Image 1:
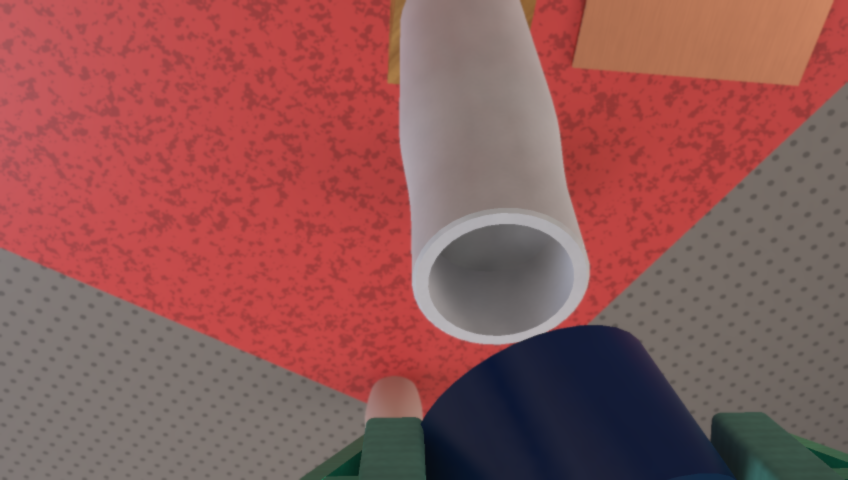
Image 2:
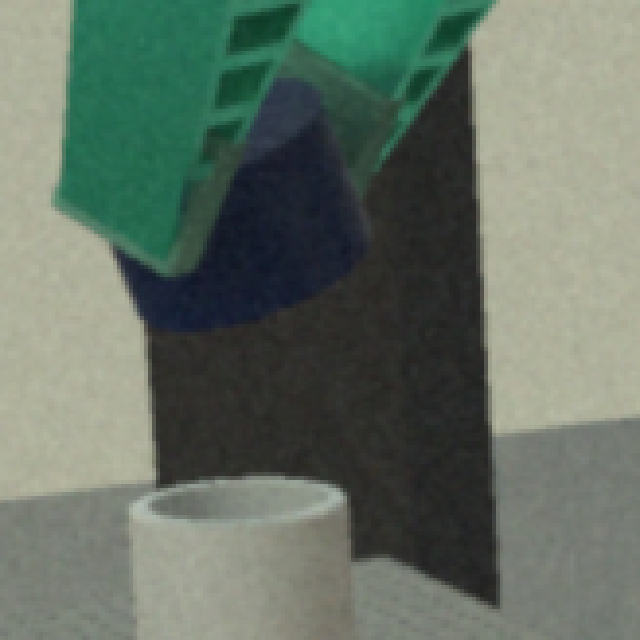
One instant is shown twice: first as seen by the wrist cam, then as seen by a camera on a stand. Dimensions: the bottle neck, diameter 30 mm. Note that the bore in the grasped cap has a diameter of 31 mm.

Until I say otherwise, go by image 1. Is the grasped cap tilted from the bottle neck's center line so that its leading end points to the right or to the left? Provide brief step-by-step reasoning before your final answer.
Leading end at [531, 410]
10 mm back along its center line: [566, 475]
If it were straight, that would be at [542, 474]
The difference has a component of 24.0 px to the right
At about 8.21 px/mm, that's 24.0 / 8.21 = 2.9 mm
Its back end leans asin(2.9 / 10) = 17° that way, so its leading end points to the left
Answer: Left
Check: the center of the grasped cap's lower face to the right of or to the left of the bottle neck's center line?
Right
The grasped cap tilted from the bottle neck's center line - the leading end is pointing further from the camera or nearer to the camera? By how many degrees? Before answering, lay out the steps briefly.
If it were straight, the grasped cap would be seen about 50° from end-on
It's seen about 62° from end-on
Its back end leans 62 - 50 = 12° further from the camera, so its leading end points nearer to the camera
Answer: 12° nearer
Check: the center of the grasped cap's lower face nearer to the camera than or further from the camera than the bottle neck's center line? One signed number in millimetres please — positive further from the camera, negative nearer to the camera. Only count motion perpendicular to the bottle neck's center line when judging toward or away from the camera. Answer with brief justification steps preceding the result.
Image 1: leading end at [531, 410], bottle neck at [501, 282]
Image 2: leading end at [254, 273], bottle neck at [238, 501]
Let g be the gap along the axis, d the offset away from image 1's camera, and s the offset to the right in image 1
s ≈ 1.5 mm
In image 1 it looks 17.2 mm out along the axis: 0.65 g + 0.76 d - 0.01 s = 17.2
In image 2 it looks 30.9 mm out along the axis: 0.98 g + 0.07 d - 0.2 s = 30.9
Solving: g = 32.2 mm, d = -4.9 mm
Answer: -4.9
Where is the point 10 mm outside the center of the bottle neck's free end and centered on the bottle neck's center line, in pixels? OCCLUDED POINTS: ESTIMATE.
[507, 323]
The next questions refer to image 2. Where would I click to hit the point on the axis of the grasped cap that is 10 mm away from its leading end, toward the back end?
[229, 207]
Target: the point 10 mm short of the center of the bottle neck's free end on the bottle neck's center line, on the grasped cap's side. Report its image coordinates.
[233, 430]
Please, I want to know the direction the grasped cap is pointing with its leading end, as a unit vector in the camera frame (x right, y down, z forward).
[0.24, 0.84, 0.49]
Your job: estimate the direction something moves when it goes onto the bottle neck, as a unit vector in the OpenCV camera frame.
[0.01, 0.97, 0.26]
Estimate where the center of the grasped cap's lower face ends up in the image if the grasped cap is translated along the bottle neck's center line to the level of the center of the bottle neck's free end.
[269, 504]
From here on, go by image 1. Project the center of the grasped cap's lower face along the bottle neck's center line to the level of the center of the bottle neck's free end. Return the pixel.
[506, 258]
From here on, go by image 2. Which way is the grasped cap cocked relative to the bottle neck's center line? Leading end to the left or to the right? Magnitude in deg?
16° right
